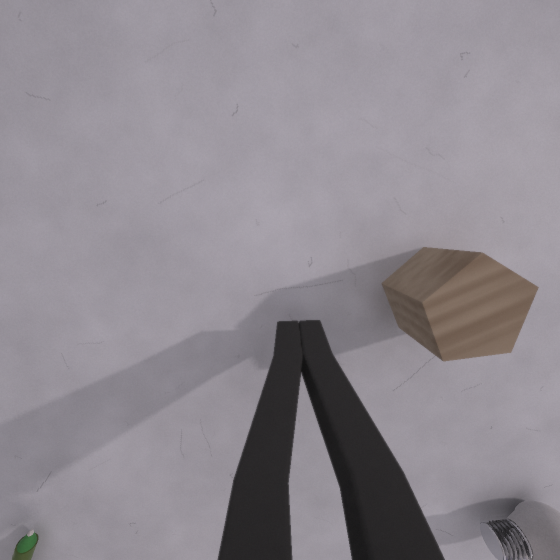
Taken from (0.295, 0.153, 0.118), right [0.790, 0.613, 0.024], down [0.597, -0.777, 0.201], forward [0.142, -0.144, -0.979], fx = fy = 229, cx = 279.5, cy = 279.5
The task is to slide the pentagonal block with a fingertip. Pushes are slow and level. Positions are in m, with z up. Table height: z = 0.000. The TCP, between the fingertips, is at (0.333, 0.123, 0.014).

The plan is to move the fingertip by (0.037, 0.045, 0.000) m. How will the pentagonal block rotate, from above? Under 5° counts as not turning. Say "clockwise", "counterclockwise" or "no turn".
no turn
